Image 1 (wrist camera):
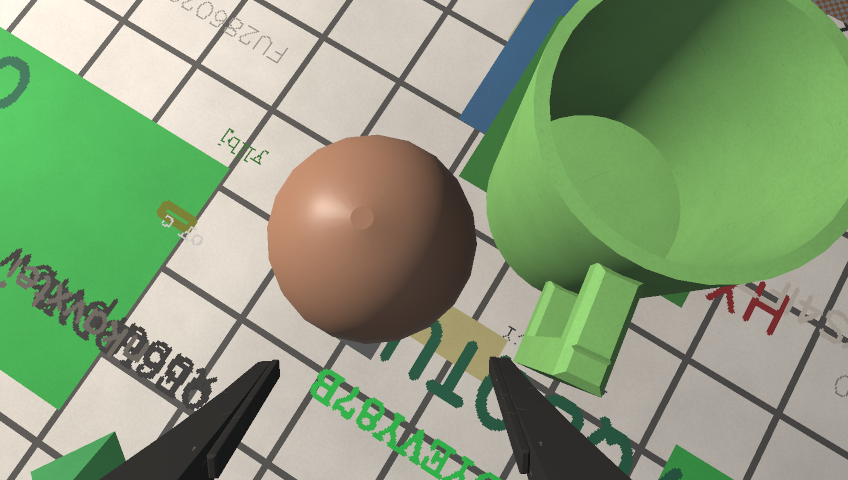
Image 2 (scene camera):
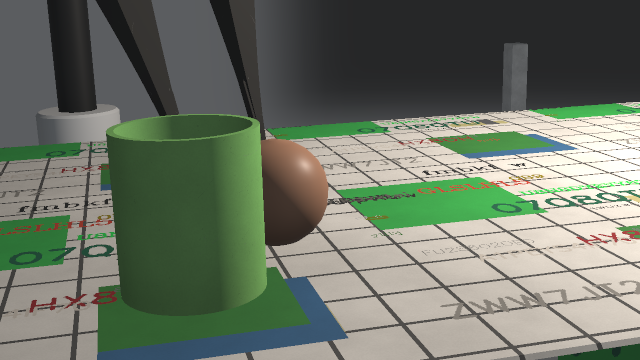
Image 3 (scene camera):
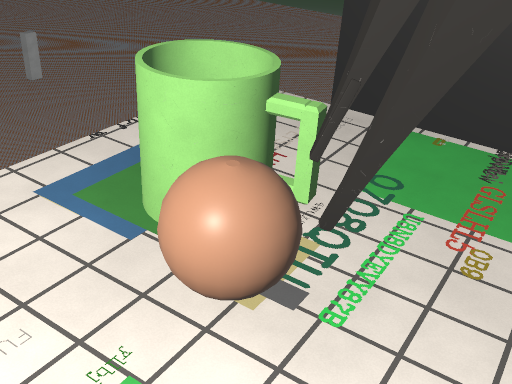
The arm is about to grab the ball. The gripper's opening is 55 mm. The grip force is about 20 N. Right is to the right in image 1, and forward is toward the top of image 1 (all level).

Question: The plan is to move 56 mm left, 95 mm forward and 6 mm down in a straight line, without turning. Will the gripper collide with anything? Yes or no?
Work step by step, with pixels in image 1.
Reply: Path of the gripper's tip: (384, 366) to (206, 45)
Height above the table: 51 mm to 46 mm
After 24 mm, a finger hits the ball at (443, 280).
Answer: Yes
